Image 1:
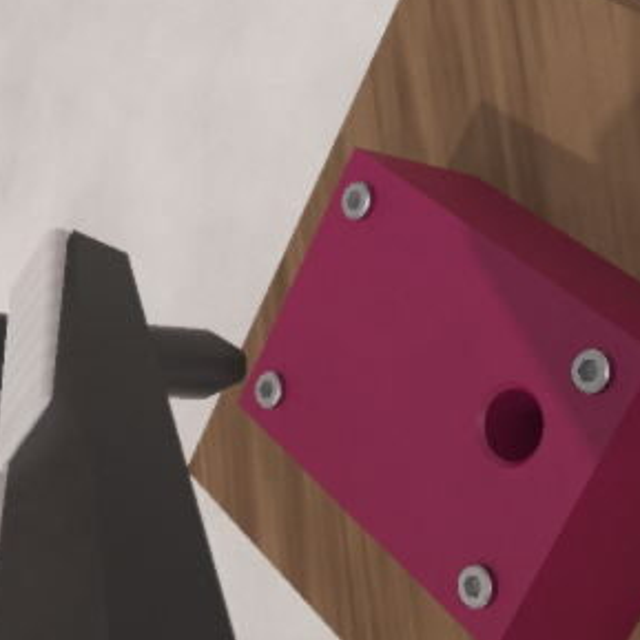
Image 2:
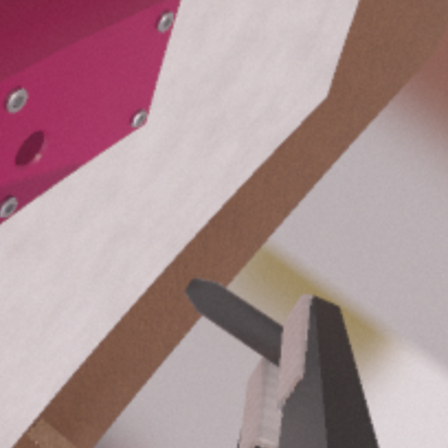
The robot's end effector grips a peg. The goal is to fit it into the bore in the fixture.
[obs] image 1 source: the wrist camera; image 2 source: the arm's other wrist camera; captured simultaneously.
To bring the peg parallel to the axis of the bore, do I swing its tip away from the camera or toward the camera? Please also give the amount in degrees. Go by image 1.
Away, 2°

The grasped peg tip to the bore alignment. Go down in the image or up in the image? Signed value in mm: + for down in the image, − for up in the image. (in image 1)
3.0

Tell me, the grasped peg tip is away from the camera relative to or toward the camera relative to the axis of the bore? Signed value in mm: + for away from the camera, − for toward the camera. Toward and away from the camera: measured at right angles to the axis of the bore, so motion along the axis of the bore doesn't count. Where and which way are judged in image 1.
-1.5

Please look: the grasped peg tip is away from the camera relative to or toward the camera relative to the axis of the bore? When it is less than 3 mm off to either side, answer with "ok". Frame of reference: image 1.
ok
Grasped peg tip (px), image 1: [235, 366]
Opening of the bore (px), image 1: [509, 424]
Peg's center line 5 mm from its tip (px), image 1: [194, 363]
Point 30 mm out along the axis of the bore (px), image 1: [319, 405]
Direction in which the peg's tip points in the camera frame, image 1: [0.82, 0.09, 0.56]
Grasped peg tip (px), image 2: [190, 285]
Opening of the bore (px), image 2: [32, 150]
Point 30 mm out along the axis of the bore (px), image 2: [141, 234]
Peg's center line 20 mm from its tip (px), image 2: [277, 344]
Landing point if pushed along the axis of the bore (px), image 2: [30, 162]
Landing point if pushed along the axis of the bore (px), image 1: [522, 399]

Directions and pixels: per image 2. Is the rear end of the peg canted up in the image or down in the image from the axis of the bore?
Up

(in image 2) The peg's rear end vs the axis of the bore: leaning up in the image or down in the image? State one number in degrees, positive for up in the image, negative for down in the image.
3

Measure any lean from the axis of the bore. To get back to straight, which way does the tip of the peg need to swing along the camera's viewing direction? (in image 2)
Toward the camera

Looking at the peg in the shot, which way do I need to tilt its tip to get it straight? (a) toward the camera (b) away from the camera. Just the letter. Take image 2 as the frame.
a
